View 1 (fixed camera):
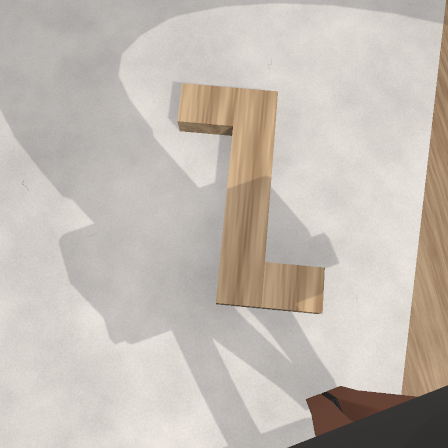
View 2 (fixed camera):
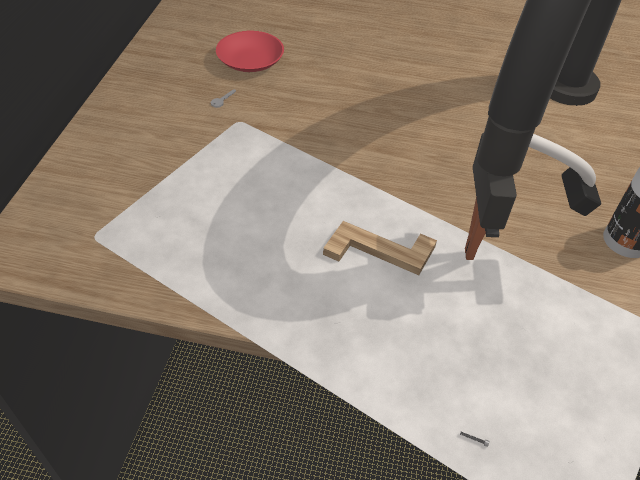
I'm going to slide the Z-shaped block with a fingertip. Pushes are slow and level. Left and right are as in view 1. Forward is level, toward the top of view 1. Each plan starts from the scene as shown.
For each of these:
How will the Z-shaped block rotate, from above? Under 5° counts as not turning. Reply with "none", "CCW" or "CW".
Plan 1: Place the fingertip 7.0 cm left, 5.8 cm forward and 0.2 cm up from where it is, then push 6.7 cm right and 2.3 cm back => CCW
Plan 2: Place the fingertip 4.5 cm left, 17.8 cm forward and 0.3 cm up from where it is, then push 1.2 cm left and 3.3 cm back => CCW
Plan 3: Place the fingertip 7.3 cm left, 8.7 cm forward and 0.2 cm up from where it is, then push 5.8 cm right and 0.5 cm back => CCW
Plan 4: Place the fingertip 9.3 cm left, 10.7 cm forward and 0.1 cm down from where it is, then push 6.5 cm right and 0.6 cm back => none
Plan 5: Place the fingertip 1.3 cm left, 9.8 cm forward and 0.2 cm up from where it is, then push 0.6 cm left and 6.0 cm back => CW
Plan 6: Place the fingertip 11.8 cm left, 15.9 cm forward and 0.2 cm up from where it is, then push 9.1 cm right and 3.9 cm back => CW
